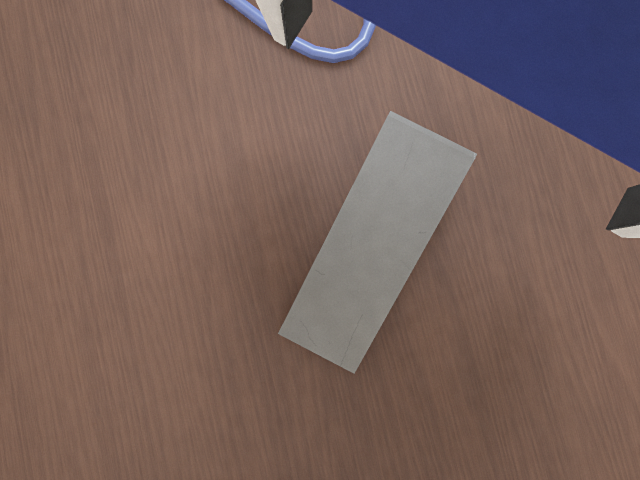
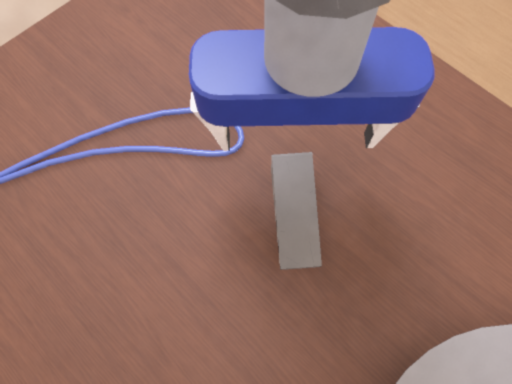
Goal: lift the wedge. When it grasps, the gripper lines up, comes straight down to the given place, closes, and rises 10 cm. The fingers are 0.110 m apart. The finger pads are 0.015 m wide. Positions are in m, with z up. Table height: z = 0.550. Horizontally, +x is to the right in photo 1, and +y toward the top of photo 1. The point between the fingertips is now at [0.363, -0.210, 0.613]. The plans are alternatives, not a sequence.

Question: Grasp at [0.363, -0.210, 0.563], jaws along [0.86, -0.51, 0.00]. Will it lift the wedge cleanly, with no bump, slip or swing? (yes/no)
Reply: yes

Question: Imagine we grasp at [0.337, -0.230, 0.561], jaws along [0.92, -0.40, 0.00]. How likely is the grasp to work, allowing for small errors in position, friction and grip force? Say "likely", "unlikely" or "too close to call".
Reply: likely

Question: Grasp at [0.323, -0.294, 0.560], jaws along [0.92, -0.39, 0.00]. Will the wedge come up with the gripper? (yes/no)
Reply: no

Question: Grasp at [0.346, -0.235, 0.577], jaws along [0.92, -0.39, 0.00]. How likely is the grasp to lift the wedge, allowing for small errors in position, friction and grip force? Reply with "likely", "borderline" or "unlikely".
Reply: unlikely

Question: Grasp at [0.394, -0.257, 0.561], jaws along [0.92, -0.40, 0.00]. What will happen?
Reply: A finger hits the wedge on the way in.

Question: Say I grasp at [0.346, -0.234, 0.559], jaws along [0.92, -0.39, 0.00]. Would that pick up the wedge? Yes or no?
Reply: Yes

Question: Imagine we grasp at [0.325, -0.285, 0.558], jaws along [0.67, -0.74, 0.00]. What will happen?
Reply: It slips out as the fingers close.

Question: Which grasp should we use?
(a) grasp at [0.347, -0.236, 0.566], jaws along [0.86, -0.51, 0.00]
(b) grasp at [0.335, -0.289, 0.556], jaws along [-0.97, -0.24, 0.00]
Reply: (a)

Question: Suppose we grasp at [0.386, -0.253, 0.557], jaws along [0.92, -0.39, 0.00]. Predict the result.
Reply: A finger hits the wedge on the way in.

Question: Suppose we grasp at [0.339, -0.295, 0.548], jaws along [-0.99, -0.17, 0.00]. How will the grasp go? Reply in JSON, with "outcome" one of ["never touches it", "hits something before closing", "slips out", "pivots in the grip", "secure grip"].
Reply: {"outcome": "hits something before closing"}

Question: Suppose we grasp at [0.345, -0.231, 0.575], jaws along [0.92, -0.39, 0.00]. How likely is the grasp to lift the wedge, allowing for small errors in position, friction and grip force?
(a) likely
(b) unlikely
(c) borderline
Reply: c
